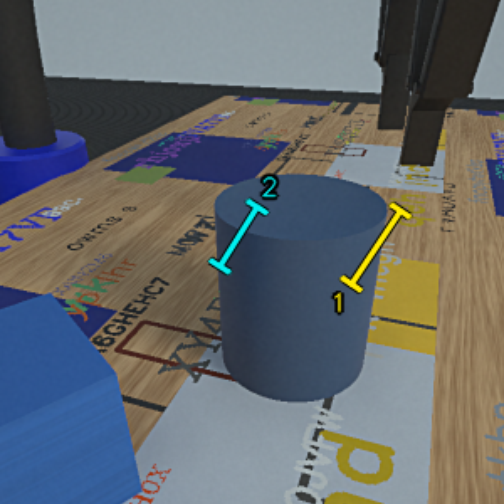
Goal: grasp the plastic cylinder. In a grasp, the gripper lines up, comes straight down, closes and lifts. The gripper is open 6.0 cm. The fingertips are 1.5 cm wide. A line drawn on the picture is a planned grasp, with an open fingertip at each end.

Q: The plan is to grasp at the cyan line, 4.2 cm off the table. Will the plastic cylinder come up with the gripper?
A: No
